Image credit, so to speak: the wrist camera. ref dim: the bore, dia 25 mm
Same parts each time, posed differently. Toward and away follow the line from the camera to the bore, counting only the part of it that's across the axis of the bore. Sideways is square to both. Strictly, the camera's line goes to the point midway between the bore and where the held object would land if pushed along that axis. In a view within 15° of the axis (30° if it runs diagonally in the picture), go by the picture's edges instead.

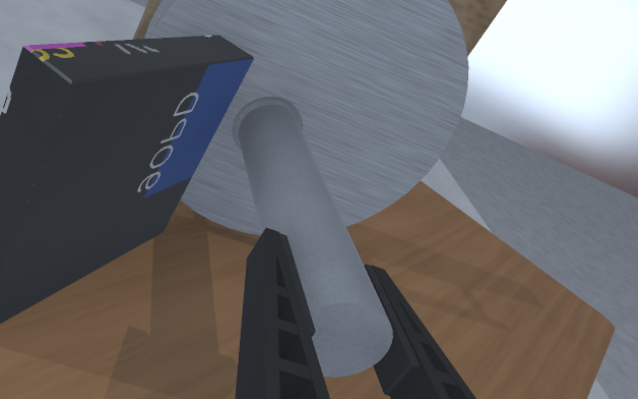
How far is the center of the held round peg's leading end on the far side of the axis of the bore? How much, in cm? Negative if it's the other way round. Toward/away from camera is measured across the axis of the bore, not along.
0.00

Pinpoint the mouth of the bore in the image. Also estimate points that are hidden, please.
(267, 128)

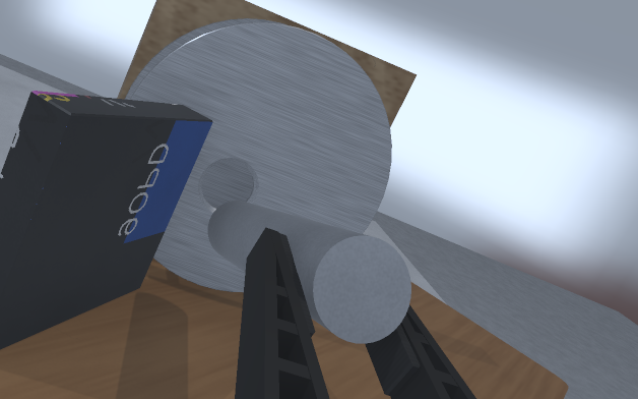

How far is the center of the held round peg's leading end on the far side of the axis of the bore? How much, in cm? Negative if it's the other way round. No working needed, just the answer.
+0.48

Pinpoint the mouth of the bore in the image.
(228, 187)

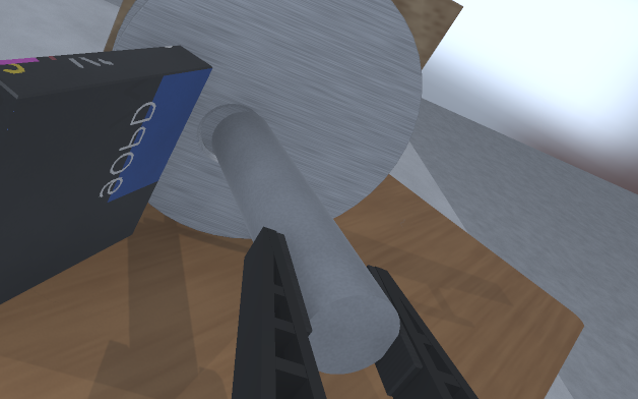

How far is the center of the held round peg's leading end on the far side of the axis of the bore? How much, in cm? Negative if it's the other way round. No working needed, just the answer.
-0.25

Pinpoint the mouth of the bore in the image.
(230, 134)

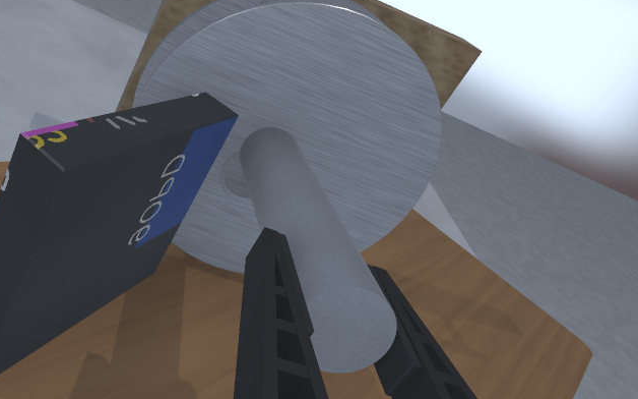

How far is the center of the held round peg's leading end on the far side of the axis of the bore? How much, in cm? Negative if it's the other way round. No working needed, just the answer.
-1.19

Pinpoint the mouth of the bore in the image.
(252, 176)

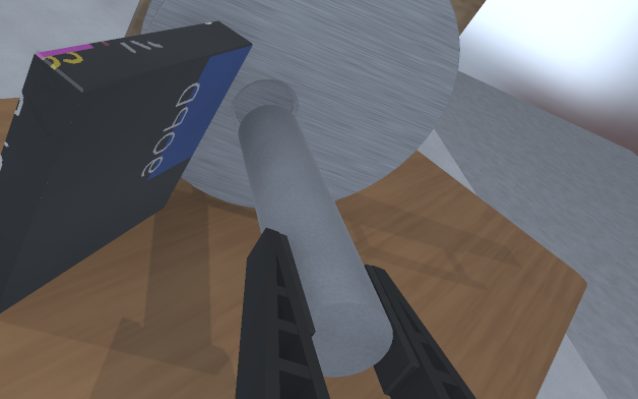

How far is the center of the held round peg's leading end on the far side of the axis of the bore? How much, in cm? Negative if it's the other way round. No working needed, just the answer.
+0.23

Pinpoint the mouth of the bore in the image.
(264, 109)

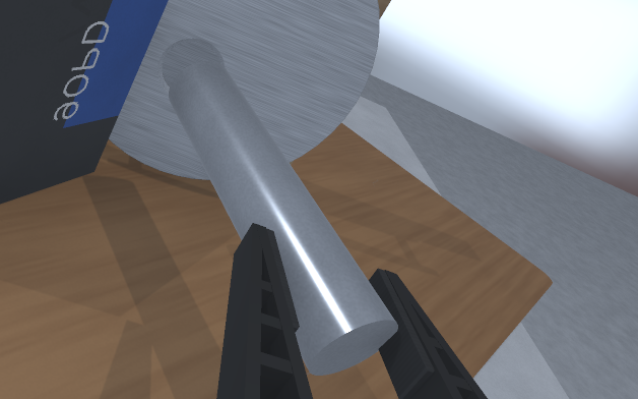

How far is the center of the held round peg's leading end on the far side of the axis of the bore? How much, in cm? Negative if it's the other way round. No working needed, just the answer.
-0.49

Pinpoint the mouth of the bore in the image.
(191, 70)

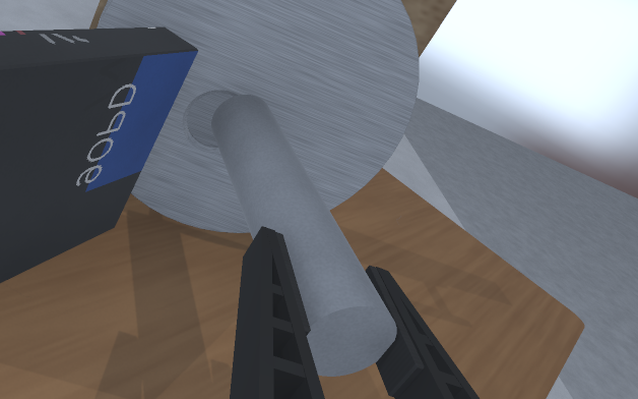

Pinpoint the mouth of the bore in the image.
(218, 122)

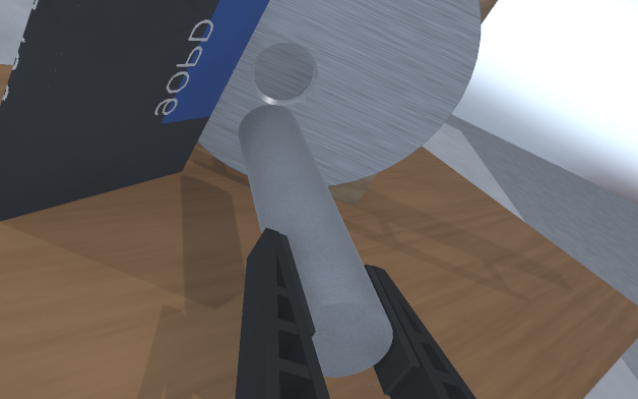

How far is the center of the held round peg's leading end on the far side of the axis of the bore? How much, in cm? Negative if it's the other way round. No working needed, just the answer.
+1.32

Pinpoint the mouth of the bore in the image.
(283, 75)
